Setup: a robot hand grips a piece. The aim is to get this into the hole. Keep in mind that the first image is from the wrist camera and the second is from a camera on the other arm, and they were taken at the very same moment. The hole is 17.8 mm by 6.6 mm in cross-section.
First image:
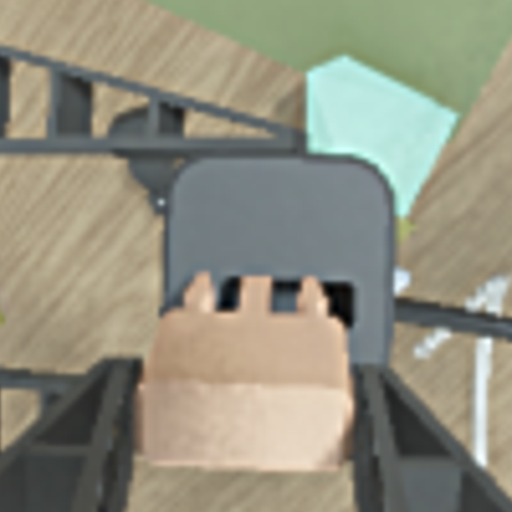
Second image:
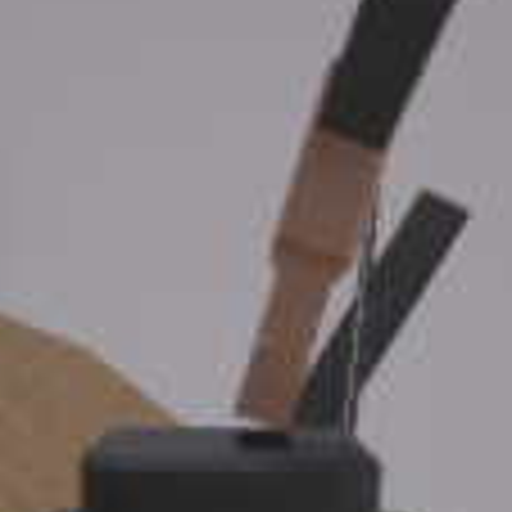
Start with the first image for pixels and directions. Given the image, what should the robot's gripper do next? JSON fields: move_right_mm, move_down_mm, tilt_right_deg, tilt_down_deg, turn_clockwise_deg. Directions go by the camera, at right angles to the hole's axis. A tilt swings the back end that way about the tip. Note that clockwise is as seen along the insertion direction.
{"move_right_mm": 3.9, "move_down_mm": 0.9, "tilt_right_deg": -4, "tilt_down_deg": -17, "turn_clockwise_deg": -1}
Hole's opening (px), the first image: x=287, y=304
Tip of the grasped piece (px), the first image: x=256, y=298
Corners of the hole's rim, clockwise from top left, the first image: x=221, y=276, x=356, y=281, x=354, y=331, x=220, y=326
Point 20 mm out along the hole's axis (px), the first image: x=273, y=310
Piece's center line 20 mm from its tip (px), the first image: x=250, y=353
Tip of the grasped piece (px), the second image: x=258, y=421
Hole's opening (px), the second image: x=263, y=439
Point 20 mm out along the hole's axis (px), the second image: x=266, y=269
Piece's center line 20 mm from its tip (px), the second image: x=310, y=255
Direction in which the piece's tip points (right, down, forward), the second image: [-0.30, 0.95, 0.01]
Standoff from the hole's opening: 2.4 mm
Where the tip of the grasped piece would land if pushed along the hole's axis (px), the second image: x=257, y=443
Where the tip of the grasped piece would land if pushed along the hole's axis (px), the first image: x=258, y=297
